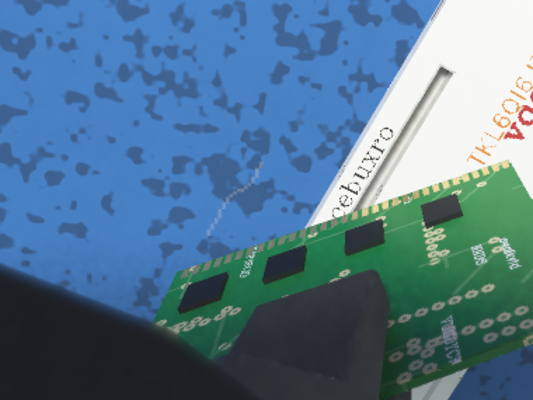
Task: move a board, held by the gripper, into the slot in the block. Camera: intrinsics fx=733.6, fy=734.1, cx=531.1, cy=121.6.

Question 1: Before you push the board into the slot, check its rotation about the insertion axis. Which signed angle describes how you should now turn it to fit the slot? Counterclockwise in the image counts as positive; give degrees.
+42°
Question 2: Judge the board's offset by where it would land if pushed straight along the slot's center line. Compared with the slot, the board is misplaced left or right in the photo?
Left
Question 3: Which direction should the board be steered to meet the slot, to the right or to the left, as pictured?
It should be steered to the right.
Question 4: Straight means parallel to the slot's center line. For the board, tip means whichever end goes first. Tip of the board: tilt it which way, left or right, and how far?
2° to the right
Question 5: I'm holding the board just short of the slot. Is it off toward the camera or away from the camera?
It's off toward the camera.
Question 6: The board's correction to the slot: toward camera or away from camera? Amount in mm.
Away from camera, 2 mm.
